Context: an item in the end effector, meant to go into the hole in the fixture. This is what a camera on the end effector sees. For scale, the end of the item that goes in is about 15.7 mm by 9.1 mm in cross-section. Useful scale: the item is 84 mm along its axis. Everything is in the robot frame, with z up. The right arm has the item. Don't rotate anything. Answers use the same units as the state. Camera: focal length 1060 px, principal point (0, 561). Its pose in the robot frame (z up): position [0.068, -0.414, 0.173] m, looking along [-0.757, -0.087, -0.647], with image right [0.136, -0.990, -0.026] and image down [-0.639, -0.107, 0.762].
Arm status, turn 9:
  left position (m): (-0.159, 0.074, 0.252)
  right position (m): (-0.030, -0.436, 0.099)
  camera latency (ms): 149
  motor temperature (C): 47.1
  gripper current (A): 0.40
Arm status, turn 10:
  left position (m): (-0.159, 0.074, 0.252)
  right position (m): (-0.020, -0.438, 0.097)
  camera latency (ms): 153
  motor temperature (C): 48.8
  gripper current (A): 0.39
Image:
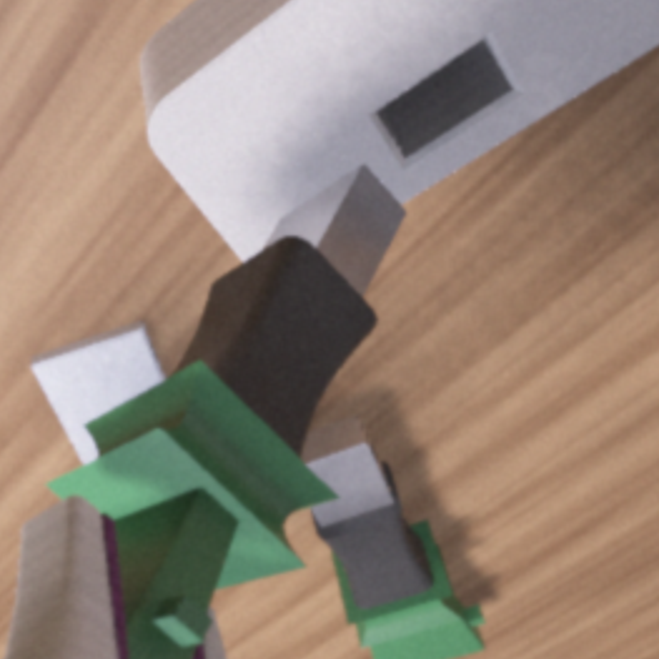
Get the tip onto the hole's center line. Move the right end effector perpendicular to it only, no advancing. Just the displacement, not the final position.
(0.009, -0.015, 0.000)

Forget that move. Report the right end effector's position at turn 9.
(-0.030, -0.436, 0.099)
